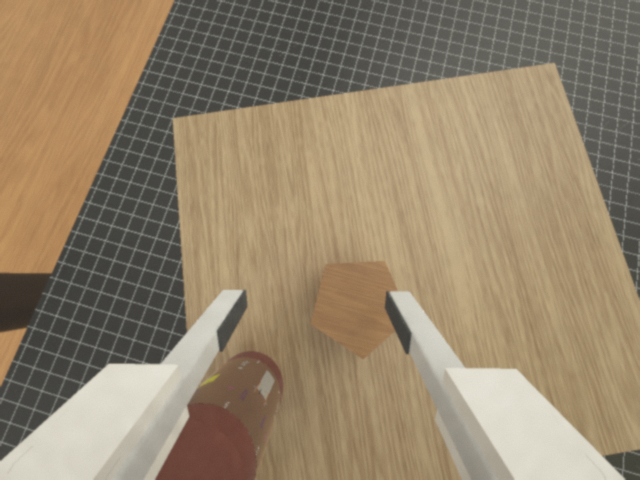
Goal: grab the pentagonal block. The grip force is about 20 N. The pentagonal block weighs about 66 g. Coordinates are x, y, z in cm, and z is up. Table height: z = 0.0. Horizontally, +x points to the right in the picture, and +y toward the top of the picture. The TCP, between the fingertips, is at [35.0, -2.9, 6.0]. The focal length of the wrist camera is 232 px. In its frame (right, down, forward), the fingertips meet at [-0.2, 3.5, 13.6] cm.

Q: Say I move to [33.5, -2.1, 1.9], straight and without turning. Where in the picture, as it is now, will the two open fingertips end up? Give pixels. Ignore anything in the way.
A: [245, 282] and [350, 283]

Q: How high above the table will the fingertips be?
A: 1.9 cm

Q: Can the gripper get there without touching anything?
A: No.
